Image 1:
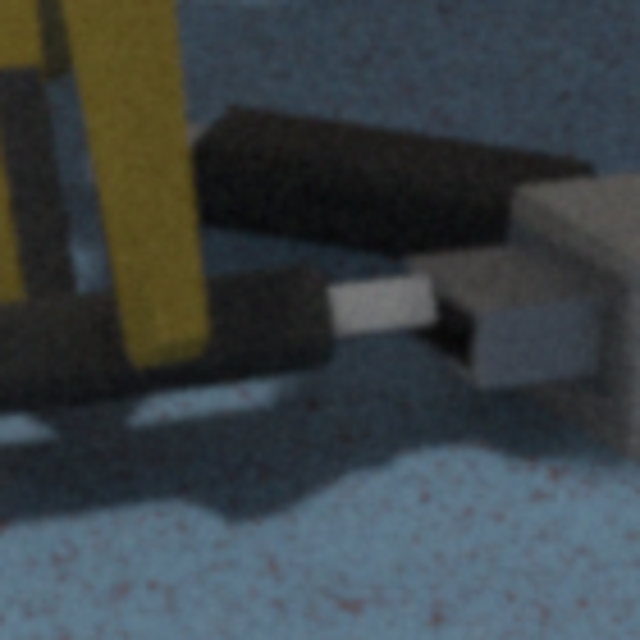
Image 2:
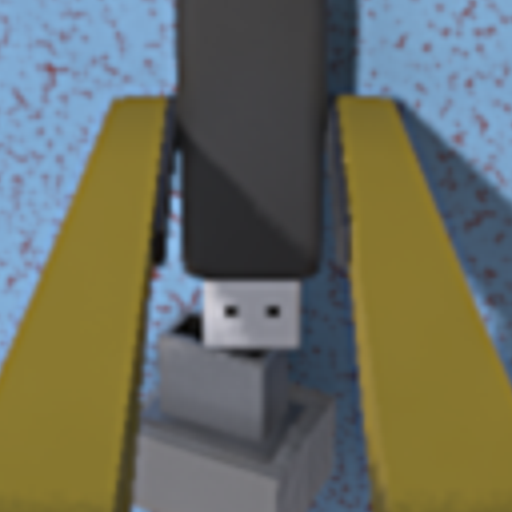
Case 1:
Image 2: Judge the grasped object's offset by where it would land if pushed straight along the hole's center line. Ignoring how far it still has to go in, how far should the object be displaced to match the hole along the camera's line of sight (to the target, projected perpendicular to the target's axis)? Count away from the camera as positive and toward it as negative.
+2 mm

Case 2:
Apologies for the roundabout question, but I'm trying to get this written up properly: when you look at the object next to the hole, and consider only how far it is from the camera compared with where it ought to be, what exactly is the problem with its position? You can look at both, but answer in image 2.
It's too close to the camera

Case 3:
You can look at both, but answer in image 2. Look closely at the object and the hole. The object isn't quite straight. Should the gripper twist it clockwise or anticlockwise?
clockwise

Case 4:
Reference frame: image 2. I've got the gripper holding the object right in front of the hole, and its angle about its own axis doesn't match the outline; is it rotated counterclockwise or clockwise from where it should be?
It's rotated 26° counterclockwise from where it should be.

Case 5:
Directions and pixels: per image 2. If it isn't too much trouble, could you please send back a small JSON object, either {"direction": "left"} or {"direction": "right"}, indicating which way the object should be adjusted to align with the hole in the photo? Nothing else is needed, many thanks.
{"direction": "left"}

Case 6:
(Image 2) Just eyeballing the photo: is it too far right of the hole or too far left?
It's too far right.

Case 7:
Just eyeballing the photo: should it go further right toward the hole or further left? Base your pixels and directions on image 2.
It should go further left.
